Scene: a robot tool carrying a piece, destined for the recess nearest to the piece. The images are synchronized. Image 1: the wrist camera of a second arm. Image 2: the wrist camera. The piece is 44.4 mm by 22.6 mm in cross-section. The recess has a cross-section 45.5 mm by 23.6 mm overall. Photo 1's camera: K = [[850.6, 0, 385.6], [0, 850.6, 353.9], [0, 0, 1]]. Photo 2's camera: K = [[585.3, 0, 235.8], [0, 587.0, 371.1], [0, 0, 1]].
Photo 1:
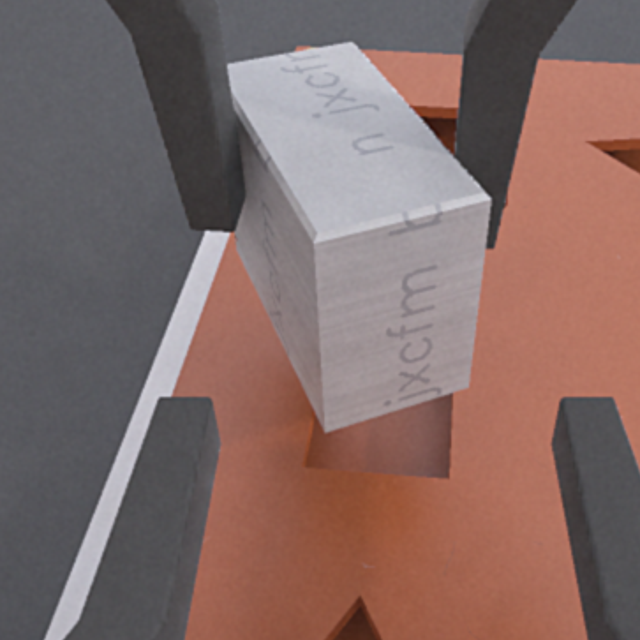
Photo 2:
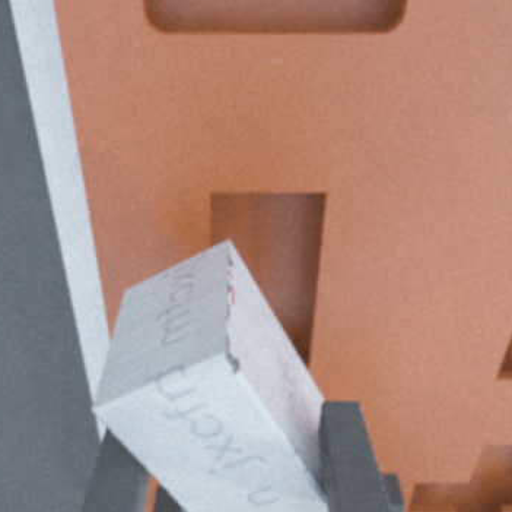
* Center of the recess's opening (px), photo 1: (387, 370)
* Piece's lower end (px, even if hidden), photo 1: (343, 316)
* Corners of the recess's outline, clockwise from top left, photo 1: (338, 283), (458, 291), (449, 479), (301, 467)
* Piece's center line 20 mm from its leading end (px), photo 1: (340, 214)
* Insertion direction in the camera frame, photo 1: [-0.01, 0.70, 0.71]
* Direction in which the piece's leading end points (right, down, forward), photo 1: [-0.01, 0.70, 0.71]
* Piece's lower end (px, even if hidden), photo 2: (232, 348)
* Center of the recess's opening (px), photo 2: (264, 290)
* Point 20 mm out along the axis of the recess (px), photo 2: (268, 344)
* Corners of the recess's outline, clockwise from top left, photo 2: (208, 192), (327, 192), (309, 370), (214, 370)
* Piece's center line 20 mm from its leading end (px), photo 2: (232, 415)
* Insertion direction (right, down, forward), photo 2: [0.00, -0.63, 0.78]
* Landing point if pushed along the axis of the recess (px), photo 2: (233, 306)
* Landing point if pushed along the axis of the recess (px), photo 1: (345, 384)
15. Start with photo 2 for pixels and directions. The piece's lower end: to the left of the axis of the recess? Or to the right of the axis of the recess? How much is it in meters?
Left, 0.0072 m
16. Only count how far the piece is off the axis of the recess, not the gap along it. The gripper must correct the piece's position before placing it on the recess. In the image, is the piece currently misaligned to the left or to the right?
To the left
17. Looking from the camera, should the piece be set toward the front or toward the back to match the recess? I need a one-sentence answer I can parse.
It should be set toward the front.
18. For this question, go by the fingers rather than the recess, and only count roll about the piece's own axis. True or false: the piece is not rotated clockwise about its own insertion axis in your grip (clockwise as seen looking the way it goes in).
True
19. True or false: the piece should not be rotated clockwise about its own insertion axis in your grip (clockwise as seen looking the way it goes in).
False
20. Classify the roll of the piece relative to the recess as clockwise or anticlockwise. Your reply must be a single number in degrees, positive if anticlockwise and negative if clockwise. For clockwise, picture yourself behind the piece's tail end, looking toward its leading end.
+28
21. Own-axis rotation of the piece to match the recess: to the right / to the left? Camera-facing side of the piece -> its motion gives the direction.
Right
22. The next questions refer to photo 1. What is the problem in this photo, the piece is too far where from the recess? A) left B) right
A
